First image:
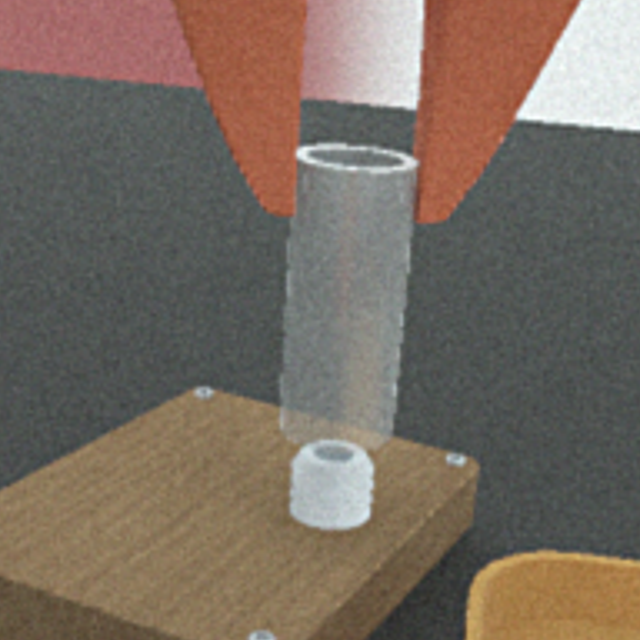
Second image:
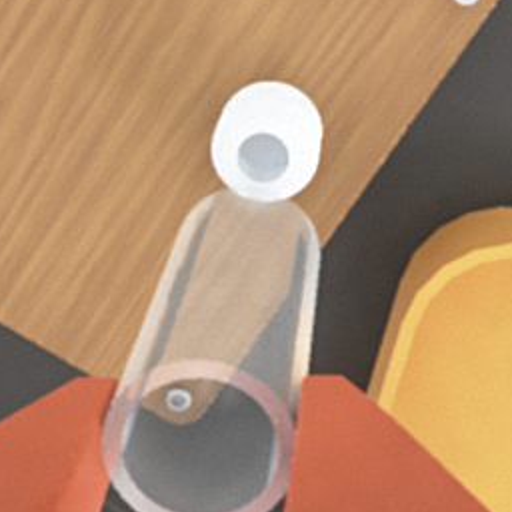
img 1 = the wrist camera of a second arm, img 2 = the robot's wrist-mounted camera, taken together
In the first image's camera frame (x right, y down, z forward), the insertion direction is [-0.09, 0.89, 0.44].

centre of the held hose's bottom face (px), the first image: [336, 430]
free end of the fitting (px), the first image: [333, 453]
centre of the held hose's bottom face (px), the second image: [248, 252]
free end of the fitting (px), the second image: [263, 157]
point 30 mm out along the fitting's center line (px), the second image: [243, 233]
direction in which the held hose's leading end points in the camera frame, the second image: [0.01, -0.26, 0.97]
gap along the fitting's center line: 10.3 mm
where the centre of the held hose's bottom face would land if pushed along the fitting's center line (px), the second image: [255, 225]
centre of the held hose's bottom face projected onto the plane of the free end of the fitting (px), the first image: [332, 477]

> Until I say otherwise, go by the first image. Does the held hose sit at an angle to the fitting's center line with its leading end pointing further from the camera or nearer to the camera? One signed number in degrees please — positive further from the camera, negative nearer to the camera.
0

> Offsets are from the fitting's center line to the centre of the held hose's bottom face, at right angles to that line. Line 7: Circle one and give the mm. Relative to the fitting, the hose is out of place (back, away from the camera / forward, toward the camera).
Forward, toward the camera, 11.7 mm

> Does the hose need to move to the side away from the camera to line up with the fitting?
Yes
